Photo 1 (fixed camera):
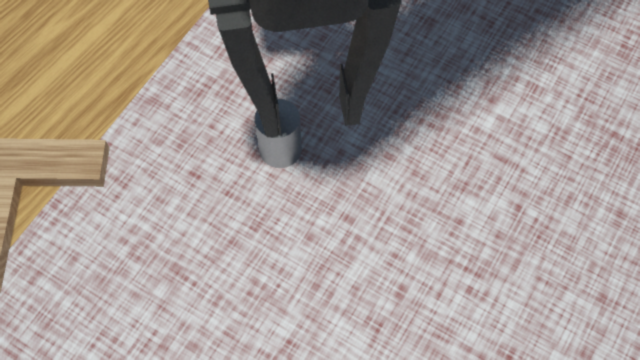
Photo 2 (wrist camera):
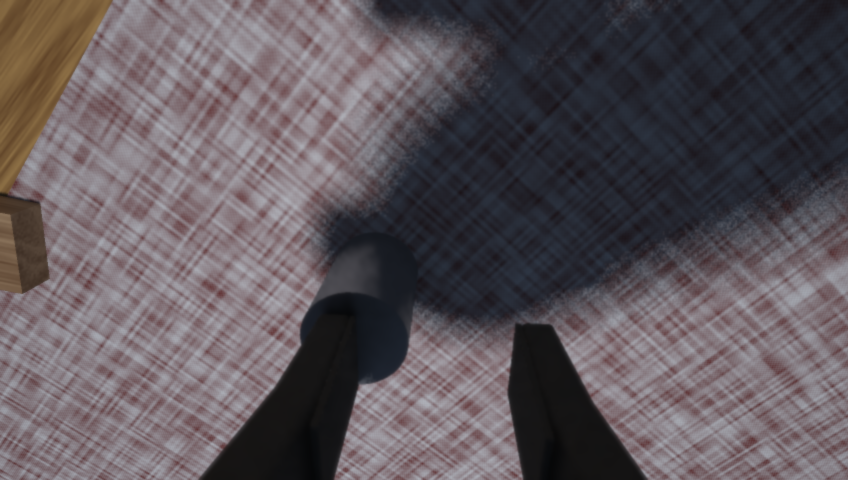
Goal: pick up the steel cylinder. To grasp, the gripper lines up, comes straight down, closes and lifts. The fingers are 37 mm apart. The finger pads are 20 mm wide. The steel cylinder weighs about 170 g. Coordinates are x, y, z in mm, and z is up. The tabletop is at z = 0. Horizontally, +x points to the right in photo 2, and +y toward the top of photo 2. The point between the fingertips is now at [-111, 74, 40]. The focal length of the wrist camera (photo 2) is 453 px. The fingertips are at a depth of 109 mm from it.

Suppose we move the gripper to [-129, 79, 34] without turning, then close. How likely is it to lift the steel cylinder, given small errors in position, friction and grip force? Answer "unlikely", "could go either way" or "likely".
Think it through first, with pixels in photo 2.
Open fingertips: [289, 320] and [435, 327]
Their height above the table: 34 mm
Way in: clear.
The fingers overlap it by 5 mm from their tips.
Width at the pads: 26 mm
Once gripped, the pads press on it head-on.
Weight: about 170 g
Center of mass: [366, 300], 1 mm horizontally from the middle of where it's gripped
The pads can hold that.
Answer: likely
